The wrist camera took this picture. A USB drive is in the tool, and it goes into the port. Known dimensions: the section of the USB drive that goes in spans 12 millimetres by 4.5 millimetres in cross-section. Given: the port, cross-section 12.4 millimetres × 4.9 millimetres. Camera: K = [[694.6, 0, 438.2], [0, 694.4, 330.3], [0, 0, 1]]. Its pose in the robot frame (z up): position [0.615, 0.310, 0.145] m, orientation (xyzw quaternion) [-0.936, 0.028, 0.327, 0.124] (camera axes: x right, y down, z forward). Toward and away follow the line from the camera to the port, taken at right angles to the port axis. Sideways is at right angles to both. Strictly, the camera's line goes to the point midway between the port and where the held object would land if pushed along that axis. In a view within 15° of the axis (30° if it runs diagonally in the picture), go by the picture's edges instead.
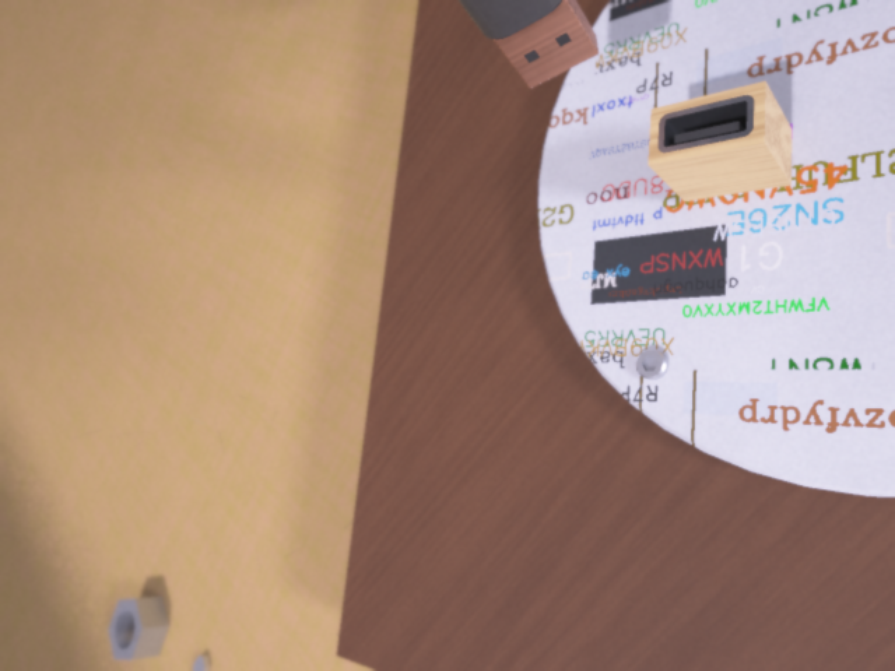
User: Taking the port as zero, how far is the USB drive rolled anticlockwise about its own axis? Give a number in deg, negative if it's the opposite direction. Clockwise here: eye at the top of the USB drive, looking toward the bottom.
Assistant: +15.4
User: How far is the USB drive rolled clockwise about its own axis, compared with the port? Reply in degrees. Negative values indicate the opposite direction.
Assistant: -15.4
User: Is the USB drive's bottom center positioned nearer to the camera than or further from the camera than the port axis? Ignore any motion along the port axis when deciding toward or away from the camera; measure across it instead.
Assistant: Further
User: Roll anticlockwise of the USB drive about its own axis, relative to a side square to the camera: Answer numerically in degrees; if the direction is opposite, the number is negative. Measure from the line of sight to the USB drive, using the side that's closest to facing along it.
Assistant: -17.0
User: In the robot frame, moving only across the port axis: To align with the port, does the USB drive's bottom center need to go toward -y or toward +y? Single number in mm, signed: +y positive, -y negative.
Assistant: -11.5
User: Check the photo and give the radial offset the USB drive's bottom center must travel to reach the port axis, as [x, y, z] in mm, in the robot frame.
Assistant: [17.5, -11.5, 0.0]
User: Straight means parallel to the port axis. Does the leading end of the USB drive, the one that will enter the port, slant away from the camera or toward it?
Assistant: toward
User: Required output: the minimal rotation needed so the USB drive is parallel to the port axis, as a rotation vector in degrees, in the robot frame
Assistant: [11, -2, 0]
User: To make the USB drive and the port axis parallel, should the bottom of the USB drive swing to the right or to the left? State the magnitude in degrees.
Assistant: 7.3° right
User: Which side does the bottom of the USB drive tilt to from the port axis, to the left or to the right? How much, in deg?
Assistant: 7.3° left
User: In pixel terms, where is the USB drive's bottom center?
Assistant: [562, 63]
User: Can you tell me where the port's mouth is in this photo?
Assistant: [704, 124]
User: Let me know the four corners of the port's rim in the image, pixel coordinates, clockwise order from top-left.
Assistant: [664, 119], [747, 100], [747, 130], [663, 147]
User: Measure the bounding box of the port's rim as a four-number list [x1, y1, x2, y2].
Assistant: [663, 100, 747, 147]
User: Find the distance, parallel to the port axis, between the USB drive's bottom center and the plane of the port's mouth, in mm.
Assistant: 11.6 mm
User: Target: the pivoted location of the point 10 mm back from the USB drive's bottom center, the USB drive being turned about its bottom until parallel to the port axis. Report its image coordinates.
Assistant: [530, 29]
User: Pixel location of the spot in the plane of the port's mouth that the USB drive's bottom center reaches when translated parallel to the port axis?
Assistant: [595, 97]
